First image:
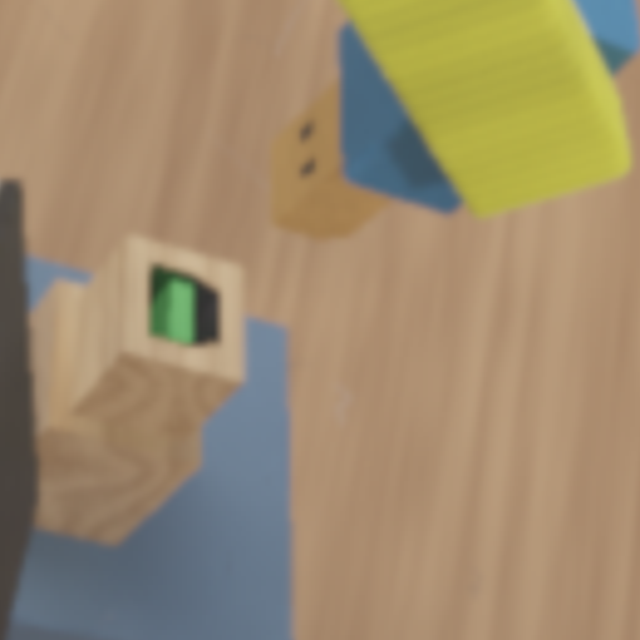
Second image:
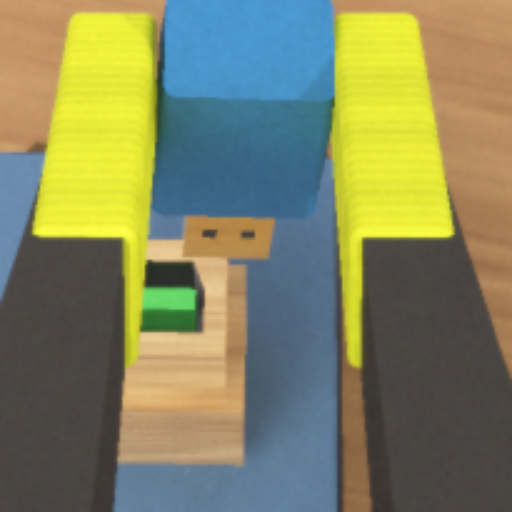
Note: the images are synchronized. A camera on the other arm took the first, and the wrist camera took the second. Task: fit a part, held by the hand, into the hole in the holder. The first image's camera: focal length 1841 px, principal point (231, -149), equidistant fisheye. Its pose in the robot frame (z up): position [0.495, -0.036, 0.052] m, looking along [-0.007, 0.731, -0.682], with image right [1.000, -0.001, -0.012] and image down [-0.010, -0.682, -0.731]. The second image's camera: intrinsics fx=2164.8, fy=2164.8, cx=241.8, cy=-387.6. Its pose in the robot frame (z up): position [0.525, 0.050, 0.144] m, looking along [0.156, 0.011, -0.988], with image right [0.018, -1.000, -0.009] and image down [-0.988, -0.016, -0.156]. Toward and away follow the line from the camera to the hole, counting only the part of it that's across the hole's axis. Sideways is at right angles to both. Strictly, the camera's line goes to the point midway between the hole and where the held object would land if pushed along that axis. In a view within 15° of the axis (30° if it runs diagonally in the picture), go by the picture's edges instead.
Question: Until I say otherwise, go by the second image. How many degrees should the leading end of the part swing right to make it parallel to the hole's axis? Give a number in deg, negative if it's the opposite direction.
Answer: 4

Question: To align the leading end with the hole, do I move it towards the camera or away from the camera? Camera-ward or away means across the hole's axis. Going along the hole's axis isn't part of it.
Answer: away

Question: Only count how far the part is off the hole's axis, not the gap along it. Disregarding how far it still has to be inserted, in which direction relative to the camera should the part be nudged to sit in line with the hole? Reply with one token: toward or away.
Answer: away

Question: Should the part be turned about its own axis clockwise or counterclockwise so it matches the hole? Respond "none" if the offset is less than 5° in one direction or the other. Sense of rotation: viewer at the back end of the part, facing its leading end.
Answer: none

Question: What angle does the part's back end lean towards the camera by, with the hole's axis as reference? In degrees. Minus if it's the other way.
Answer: -3

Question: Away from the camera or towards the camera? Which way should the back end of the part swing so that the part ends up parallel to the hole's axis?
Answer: towards
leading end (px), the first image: (309, 197)
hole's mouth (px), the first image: (185, 307)
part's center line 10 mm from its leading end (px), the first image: (377, 136)
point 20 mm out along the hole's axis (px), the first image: (284, 195)
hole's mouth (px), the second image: (165, 296)
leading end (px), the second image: (225, 222)
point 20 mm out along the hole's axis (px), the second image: (159, 228)
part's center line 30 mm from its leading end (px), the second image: (245, 74)
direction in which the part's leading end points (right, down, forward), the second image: [-0.06, 0.63, 0.77]
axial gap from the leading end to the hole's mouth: 28.5 mm
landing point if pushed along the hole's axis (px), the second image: (226, 320)
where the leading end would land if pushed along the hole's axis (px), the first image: (160, 362)

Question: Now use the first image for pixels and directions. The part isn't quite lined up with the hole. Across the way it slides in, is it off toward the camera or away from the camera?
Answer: toward

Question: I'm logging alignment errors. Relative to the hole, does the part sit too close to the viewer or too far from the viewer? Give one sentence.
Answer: It sits too close to the viewer.

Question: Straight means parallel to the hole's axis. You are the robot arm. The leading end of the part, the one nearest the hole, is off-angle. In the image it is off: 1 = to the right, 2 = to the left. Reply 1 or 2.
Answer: 2
